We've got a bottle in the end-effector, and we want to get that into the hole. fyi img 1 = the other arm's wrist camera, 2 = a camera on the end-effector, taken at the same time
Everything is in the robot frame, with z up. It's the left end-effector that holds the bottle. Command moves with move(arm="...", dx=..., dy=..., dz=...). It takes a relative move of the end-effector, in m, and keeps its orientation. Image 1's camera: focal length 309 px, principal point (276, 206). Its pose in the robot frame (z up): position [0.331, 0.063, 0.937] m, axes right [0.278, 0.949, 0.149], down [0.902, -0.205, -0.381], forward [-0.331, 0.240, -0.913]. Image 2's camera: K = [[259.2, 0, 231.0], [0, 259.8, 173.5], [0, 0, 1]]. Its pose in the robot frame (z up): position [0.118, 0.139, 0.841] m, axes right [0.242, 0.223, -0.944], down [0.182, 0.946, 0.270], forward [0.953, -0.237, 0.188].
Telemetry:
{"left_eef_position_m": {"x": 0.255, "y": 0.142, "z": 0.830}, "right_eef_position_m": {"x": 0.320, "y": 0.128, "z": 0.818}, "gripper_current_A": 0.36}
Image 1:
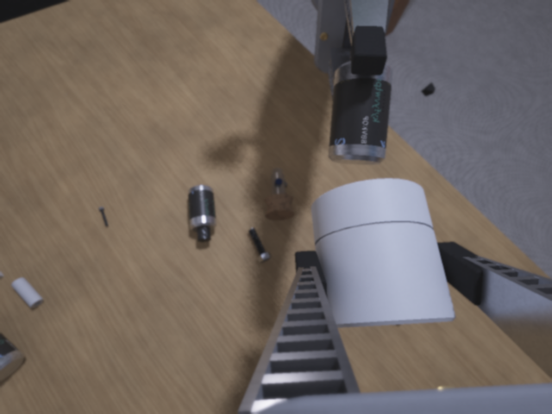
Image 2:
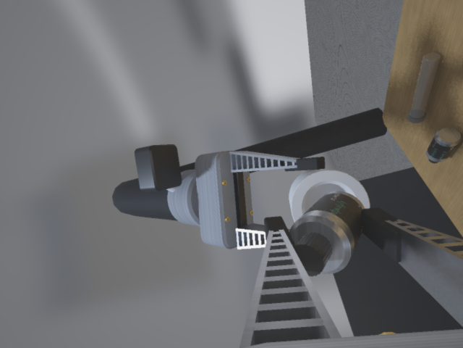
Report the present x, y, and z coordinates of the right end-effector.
{"x": 0.320, "y": 0.128, "z": 0.818}
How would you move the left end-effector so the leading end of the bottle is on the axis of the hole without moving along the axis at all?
move(arm="left", dx=0.000, dy=0.000, dz=0.002)
